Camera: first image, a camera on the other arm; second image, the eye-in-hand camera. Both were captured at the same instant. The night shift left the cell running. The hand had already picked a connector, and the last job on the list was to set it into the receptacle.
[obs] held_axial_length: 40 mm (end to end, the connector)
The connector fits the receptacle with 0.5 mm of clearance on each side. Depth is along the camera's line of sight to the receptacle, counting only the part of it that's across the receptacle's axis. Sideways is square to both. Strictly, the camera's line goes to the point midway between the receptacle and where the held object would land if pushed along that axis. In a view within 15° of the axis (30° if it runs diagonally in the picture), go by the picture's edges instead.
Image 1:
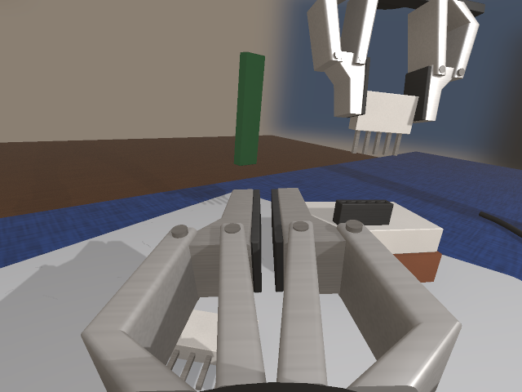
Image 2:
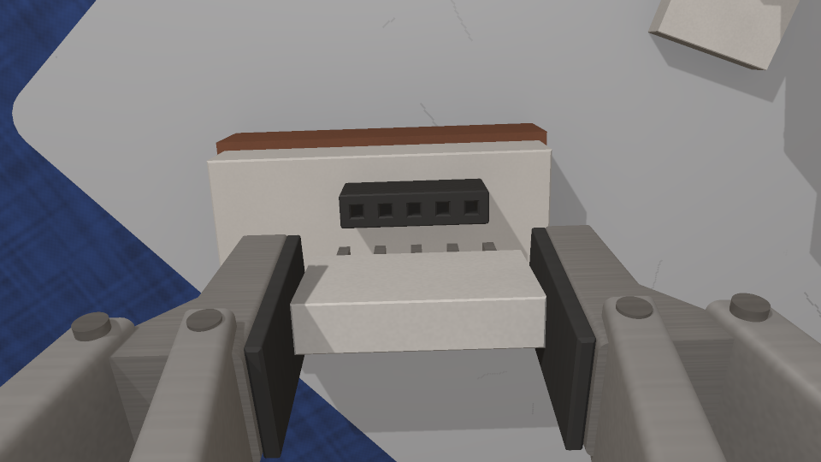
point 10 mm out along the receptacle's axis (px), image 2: [414, 219]
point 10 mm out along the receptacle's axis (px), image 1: [367, 188]
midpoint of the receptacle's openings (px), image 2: [414, 209]
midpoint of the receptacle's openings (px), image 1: [365, 201]
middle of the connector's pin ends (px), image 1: [374, 154]
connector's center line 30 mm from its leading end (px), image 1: [383, 109]
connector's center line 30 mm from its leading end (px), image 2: [418, 302]
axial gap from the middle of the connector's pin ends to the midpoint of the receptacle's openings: 34.6 mm
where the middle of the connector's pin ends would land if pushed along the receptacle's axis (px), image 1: [364, 201]
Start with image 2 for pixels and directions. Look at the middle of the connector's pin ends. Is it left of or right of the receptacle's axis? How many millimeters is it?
0.0 mm
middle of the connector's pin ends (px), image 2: [416, 249]
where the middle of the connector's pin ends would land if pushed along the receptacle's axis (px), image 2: [414, 210]
